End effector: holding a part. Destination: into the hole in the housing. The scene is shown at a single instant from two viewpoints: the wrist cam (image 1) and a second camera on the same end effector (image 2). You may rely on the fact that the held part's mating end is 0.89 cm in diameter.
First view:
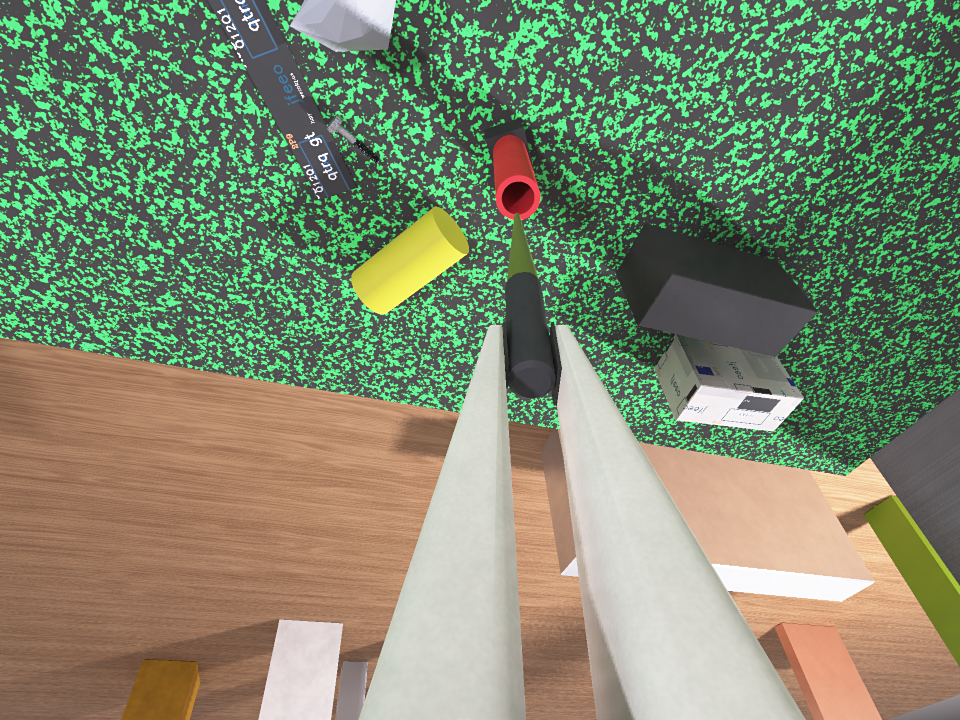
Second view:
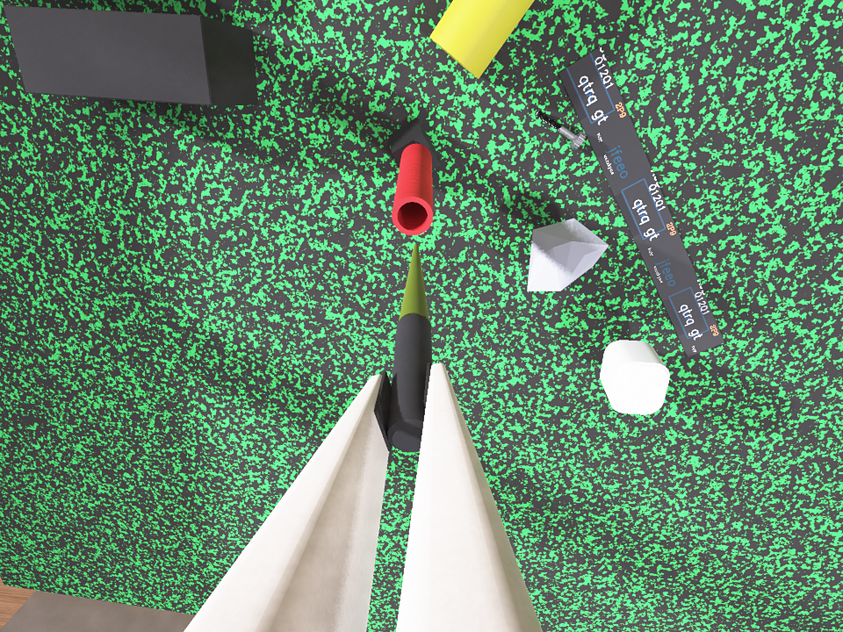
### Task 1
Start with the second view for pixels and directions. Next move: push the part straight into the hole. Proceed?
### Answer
No. Tilt the part's tail end 2.1° further from the camera, pivoting on its leading end. Move the part 2.2 mm to the left. Then slide it straight in.
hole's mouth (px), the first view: (518, 198)
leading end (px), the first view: (516, 215)
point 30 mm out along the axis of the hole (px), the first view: (522, 223)
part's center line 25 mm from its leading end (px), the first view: (519, 243)
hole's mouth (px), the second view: (412, 216)
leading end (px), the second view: (416, 245)
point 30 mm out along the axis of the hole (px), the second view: (410, 248)
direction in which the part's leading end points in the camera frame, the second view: [0.00, -0.53, 0.85]
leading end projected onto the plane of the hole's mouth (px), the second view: (417, 218)
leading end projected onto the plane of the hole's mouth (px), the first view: (513, 194)

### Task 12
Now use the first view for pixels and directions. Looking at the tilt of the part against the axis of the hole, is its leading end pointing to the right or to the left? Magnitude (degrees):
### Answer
1.5° right

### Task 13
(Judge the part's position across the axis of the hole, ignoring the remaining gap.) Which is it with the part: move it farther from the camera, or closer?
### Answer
Move it farther from the camera, 1.7 mm.

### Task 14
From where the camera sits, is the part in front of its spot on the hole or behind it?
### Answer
in front
